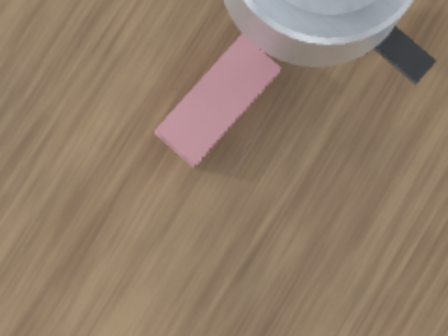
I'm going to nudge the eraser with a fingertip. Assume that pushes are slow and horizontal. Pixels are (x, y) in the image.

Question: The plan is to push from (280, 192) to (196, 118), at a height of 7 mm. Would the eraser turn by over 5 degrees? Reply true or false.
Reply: true
